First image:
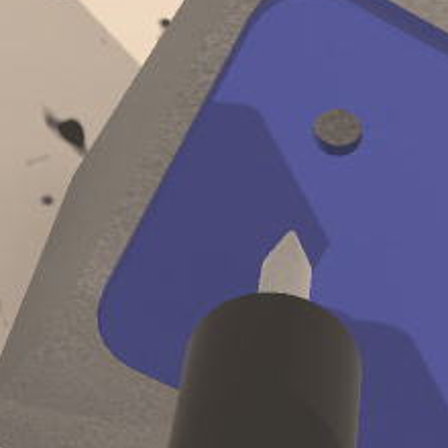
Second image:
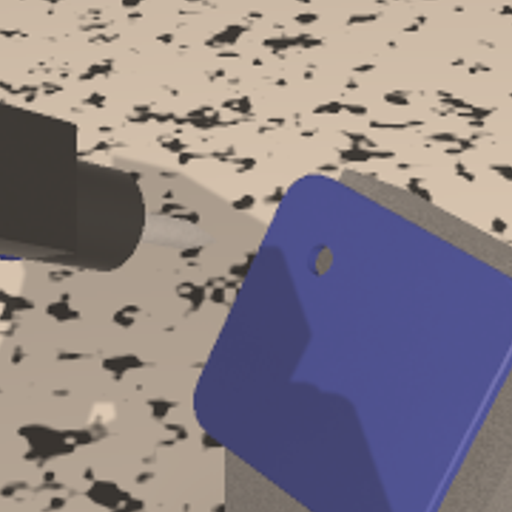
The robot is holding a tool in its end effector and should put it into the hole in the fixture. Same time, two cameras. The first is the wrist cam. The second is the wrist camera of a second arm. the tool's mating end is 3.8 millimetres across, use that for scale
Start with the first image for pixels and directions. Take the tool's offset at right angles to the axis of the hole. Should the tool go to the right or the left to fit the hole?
It should go to the right.
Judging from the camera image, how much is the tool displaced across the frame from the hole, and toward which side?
3.3 mm toward the left
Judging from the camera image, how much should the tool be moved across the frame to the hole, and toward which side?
3.3 mm toward the right
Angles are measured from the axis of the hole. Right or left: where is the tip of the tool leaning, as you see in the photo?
right
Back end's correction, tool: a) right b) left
a
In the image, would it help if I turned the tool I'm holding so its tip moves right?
No
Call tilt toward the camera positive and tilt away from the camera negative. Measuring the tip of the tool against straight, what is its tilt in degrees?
+2°
